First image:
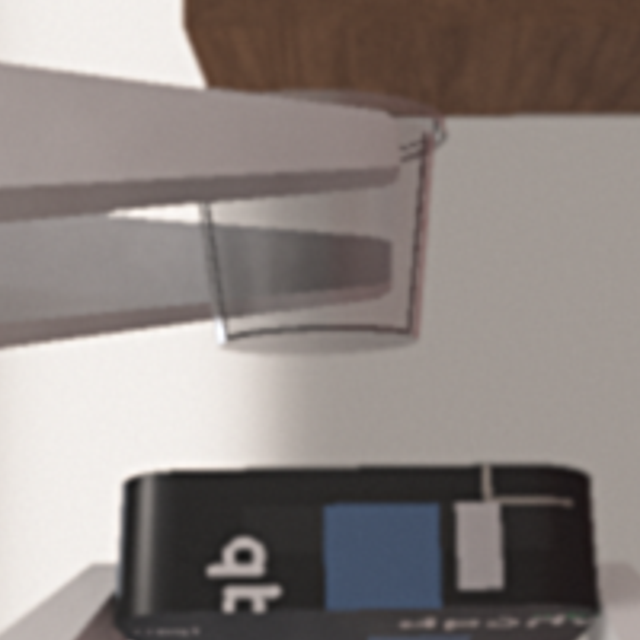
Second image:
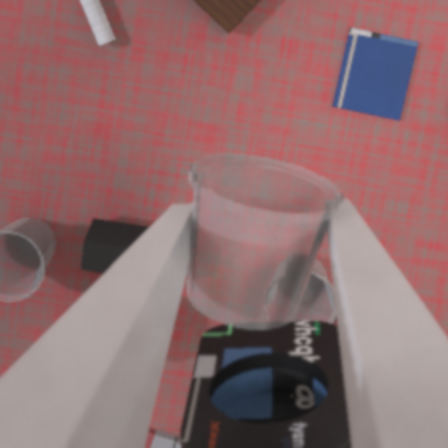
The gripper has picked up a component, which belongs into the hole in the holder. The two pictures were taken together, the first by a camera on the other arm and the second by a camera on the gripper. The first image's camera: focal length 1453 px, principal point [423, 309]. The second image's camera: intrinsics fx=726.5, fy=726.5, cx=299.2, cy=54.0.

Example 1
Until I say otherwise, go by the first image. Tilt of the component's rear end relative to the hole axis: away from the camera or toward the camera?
Toward

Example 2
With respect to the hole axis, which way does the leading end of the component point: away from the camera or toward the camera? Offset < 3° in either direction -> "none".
Away

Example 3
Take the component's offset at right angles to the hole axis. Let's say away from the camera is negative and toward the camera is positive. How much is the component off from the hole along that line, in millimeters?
-5.7 mm

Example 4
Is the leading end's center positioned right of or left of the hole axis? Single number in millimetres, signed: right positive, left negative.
-1.4
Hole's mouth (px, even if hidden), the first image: [329, 508]
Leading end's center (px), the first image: [318, 343]
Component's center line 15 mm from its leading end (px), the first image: [315, 234]
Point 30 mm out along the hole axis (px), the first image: [329, 286]
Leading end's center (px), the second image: [242, 297]
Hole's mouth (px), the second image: [268, 385]
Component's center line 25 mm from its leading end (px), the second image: [263, 200]
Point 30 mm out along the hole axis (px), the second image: [265, 270]
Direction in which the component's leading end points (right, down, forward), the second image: [-0.21, 0.96, 0.16]
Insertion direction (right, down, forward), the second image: [0.02, 0.99, 0.14]
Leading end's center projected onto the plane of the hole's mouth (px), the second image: [245, 389]
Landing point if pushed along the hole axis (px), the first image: [318, 518]
